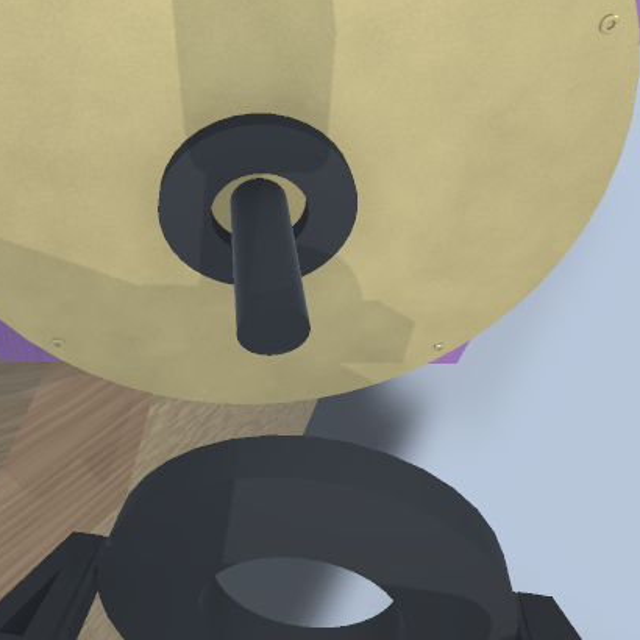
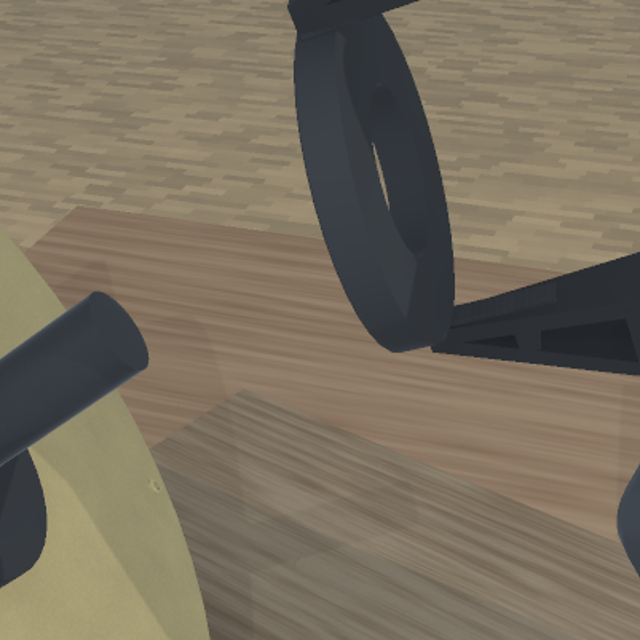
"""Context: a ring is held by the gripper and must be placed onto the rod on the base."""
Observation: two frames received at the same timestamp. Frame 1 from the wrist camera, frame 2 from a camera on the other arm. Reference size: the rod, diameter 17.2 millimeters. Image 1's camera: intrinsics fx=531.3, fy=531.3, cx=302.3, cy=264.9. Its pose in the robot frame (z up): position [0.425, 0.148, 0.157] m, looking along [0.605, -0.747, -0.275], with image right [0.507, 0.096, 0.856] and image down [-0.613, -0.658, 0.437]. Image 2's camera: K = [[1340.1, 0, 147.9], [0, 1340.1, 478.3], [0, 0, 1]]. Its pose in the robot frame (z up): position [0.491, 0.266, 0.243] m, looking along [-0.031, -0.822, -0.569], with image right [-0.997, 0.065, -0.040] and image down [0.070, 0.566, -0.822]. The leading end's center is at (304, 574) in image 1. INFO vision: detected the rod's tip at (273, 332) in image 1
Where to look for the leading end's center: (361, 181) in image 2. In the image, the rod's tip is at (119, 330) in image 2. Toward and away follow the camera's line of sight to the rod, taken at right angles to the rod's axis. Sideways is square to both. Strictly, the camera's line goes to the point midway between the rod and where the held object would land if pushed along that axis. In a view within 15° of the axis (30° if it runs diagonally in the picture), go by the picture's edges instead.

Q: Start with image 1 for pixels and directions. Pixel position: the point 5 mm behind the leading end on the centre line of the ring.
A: (301, 608)
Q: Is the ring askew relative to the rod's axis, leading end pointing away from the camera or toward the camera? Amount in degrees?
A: 15 degrees away
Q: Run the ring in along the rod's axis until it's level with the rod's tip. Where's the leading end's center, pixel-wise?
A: (273, 315)
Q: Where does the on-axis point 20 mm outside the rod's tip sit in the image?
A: (282, 406)
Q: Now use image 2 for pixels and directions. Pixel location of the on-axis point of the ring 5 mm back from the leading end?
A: (390, 173)
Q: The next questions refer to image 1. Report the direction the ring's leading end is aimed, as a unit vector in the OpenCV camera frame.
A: [0.10, -0.48, 0.87]
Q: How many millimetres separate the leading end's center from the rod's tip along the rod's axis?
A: 53.2 mm
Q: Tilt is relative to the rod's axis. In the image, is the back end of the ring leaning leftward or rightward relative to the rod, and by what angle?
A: Leftward, 12°
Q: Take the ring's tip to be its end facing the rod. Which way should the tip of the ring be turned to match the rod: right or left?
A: Left
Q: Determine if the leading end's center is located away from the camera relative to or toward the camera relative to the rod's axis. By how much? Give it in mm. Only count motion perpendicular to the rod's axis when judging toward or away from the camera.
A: 5.8 mm toward
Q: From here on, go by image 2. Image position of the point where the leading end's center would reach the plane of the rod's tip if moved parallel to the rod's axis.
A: (119, 348)
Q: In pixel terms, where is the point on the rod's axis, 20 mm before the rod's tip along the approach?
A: (203, 271)
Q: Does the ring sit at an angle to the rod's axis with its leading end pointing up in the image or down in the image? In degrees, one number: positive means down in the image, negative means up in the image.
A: -18
